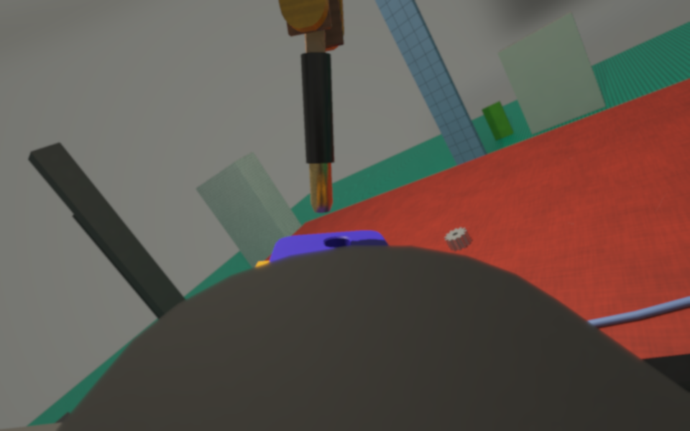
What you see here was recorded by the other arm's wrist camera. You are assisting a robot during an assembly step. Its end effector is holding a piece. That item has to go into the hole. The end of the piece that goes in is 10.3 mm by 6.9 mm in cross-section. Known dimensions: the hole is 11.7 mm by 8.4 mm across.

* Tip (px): (322, 210)
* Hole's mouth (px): (337, 241)
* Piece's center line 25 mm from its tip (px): (318, 130)
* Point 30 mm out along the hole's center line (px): (332, 148)
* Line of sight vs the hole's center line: 73°
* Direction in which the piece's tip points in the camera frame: [0.03, 0.98, 0.22]

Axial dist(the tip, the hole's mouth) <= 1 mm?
No
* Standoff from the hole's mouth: 11 mm
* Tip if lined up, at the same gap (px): (335, 209)
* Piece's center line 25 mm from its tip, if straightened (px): (316, 130)
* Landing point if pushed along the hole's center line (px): (324, 242)

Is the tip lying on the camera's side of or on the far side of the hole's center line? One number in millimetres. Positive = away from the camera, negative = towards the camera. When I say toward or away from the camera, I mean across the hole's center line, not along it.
0

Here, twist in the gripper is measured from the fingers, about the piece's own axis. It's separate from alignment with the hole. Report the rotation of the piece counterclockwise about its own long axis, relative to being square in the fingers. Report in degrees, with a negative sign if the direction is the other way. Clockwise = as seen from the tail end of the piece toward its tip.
+15
